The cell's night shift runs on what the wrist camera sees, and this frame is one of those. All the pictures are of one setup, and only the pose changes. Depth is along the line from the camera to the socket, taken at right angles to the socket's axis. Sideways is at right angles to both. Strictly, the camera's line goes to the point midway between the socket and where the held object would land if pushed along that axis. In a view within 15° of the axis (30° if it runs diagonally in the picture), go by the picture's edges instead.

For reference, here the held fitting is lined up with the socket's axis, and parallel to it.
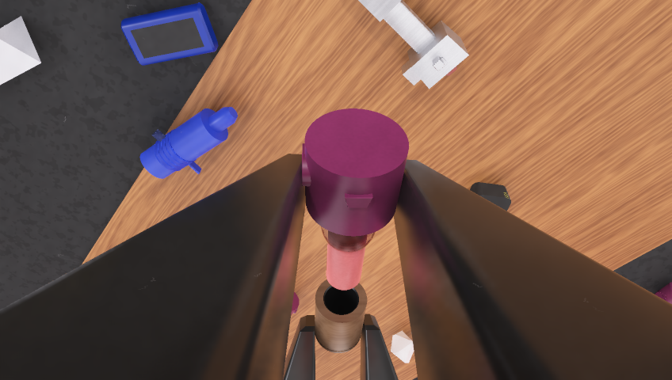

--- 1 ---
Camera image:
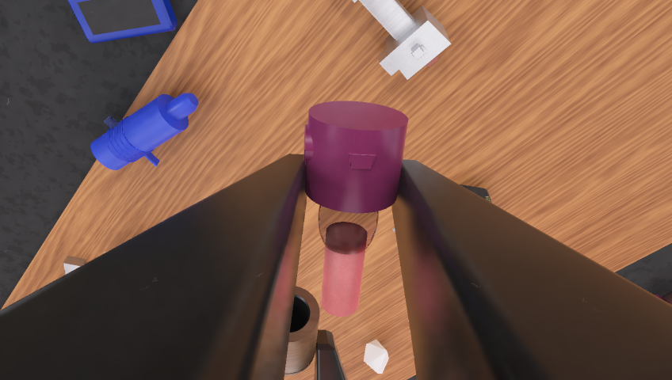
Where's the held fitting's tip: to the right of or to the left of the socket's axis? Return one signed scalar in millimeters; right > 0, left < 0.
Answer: +13.7
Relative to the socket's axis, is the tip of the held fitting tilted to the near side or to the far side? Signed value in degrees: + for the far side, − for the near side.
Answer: -21
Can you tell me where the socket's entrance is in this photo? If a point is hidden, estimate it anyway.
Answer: (289, 312)
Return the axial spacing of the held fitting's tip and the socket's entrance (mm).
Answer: 2.0 mm

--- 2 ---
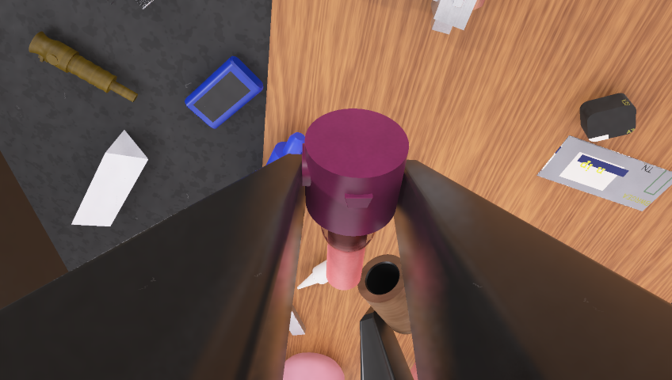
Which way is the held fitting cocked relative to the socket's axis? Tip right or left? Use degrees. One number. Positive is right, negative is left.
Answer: -24
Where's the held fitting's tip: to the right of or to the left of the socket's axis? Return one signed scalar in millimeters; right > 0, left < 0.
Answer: -8.6
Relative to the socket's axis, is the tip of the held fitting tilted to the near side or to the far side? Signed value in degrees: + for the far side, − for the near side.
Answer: +17
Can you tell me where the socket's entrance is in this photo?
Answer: (382, 277)
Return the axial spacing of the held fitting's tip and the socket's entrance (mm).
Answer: 9.0 mm

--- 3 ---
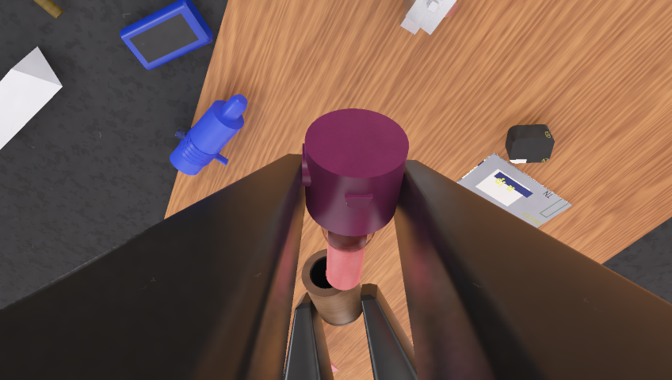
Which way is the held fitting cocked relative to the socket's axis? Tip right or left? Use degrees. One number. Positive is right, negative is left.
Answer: -14
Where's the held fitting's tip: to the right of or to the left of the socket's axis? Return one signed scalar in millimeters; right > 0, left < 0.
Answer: +4.1
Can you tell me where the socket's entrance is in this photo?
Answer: (327, 271)
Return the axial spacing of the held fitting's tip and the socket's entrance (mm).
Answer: 3.0 mm

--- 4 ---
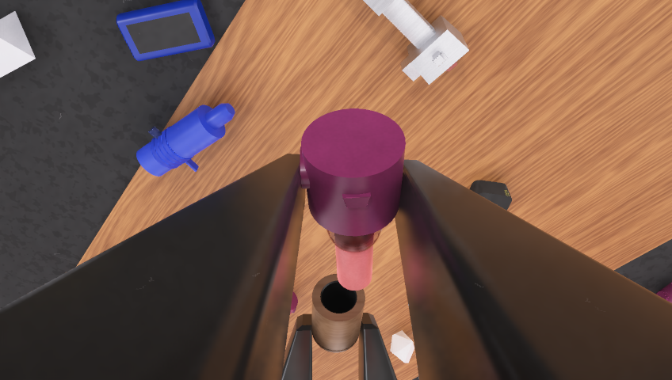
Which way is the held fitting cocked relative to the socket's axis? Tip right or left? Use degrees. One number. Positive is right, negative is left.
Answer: +4
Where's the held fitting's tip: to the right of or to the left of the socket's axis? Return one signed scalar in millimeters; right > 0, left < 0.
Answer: +4.2
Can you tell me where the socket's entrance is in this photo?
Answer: (338, 296)
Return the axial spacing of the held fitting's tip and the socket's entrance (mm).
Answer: 10.5 mm
